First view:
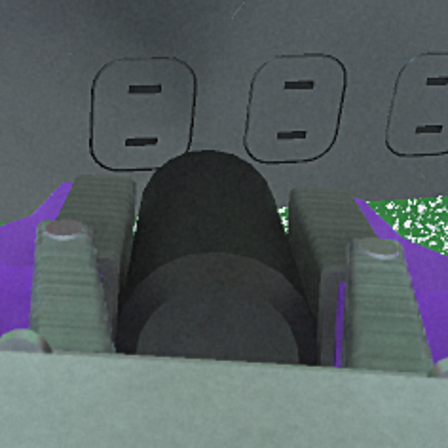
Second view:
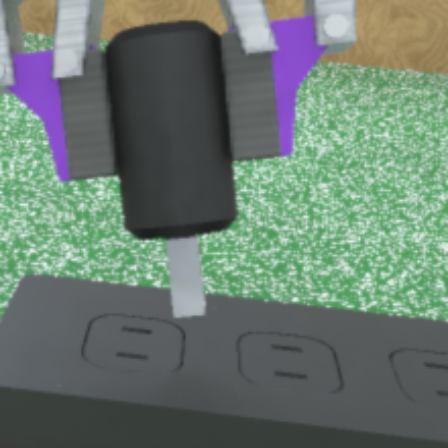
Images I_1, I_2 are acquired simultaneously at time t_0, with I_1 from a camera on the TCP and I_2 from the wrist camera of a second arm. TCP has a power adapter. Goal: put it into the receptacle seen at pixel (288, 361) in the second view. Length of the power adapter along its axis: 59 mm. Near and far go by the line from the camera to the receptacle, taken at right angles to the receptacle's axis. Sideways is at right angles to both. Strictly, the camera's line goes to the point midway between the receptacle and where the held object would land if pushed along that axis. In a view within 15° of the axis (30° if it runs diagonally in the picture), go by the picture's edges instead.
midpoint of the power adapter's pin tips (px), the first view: (204, 177)
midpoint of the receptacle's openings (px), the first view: (295, 110)
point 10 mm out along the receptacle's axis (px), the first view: (312, 136)
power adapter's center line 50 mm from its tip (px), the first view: (214, 320)
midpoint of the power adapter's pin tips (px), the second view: (190, 313)
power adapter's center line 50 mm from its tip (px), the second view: (165, 72)
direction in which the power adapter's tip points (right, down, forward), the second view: [0.11, 0.99, 0.07]
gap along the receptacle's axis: 12 mm
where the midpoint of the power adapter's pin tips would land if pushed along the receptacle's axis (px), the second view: (184, 363)
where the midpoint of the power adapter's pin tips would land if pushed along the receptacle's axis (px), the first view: (192, 142)
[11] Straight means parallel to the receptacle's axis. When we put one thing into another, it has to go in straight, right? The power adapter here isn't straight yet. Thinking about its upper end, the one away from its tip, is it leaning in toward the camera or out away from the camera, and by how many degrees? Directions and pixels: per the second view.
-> Out away from the camera, 16 degrees.
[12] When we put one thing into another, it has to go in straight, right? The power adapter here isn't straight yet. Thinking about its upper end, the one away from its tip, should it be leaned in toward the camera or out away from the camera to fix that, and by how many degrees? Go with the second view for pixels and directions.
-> In toward the camera, 16 degrees.
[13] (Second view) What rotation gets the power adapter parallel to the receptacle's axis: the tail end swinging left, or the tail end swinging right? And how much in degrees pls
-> right, 14°
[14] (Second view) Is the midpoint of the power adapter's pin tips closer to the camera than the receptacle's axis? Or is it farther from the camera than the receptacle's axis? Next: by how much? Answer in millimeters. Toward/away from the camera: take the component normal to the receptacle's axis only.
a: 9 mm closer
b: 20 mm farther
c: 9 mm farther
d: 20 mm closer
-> a
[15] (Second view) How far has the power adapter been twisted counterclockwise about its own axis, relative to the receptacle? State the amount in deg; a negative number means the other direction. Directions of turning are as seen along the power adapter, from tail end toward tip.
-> 0
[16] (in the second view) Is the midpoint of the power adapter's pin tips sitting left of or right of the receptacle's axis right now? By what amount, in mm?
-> left, 22 mm
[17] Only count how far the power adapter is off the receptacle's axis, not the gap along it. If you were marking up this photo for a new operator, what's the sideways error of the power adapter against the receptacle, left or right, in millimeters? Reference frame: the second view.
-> Left, 22 mm
